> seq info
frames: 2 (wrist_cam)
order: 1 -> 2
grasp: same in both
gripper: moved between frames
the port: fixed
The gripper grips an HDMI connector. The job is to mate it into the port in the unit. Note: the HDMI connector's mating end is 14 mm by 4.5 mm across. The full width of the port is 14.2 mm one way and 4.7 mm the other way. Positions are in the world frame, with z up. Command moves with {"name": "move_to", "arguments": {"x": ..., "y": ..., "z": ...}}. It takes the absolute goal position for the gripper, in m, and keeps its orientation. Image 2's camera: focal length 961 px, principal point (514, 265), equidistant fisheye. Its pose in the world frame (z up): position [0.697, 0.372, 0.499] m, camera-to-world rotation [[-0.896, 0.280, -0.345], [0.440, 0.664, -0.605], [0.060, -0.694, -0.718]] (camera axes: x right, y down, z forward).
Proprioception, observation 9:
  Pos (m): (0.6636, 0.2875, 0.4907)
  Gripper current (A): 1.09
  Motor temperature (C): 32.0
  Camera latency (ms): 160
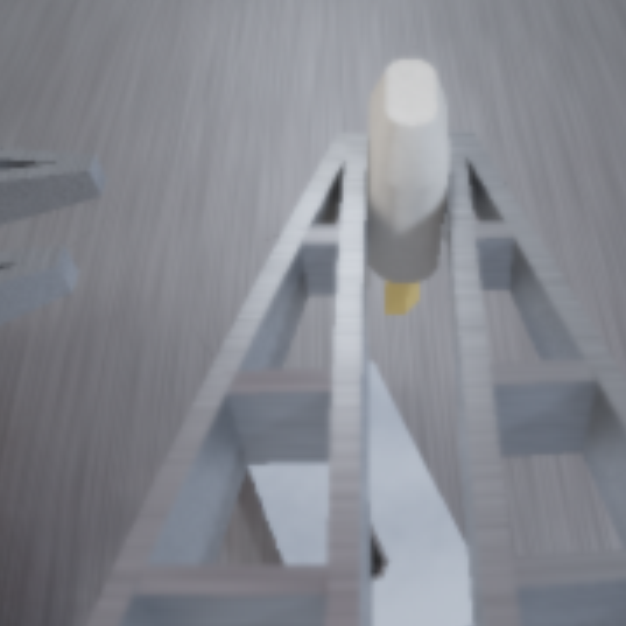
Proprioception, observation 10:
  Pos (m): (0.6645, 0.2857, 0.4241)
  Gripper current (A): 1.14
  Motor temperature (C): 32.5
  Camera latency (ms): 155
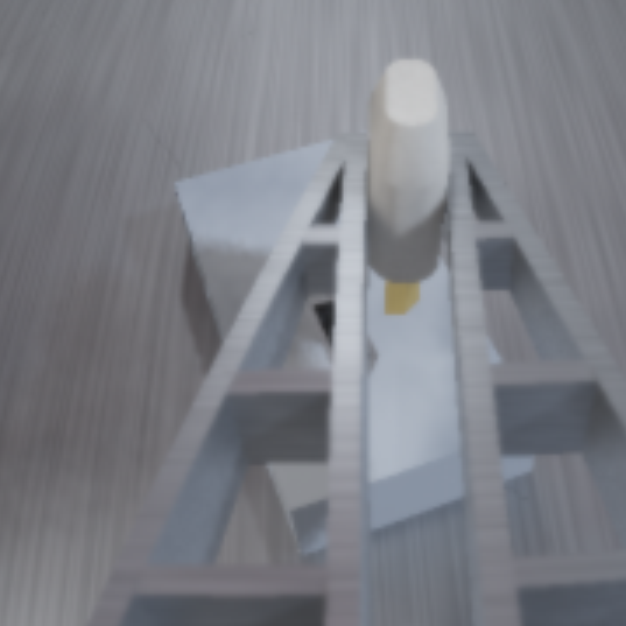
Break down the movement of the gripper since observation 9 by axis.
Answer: (0.0009, -0.0018, -0.0666)
